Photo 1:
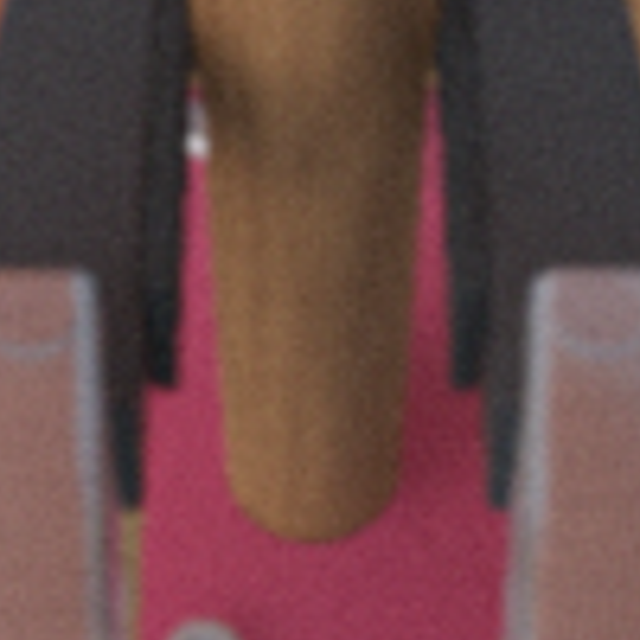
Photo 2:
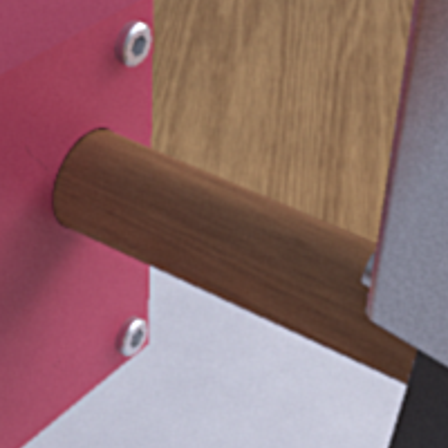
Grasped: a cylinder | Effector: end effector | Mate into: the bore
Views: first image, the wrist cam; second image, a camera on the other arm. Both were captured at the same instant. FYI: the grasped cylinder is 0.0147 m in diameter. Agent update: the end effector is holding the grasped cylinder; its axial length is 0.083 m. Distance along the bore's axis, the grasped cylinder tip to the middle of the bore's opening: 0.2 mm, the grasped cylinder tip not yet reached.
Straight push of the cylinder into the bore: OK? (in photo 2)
Yes. It's lined up and straight, so guide it straight in.
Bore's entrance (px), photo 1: (313, 463)
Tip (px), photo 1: (313, 462)
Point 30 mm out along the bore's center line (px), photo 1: (313, 295)
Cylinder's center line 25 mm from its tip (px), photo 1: (314, 325)
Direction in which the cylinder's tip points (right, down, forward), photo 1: [0.00, 0.63, 0.78]
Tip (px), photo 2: (88, 179)
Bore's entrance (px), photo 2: (87, 178)
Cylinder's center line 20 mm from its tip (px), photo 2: (204, 230)
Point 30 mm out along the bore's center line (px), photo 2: (266, 256)
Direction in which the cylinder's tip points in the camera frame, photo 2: [-0.84, -0.33, 0.44]
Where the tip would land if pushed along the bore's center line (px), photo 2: (87, 178)
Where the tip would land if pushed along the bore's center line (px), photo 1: (313, 463)
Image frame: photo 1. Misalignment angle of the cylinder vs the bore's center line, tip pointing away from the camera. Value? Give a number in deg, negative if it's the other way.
0
